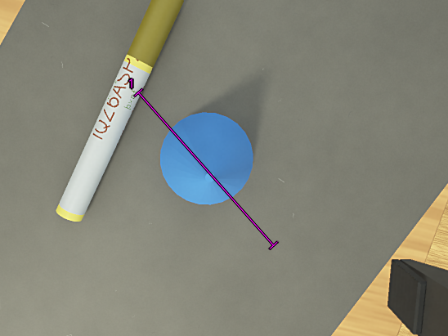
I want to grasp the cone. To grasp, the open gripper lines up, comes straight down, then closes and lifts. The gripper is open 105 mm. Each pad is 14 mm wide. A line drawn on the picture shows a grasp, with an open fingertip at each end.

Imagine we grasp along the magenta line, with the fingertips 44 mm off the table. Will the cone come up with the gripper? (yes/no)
yes
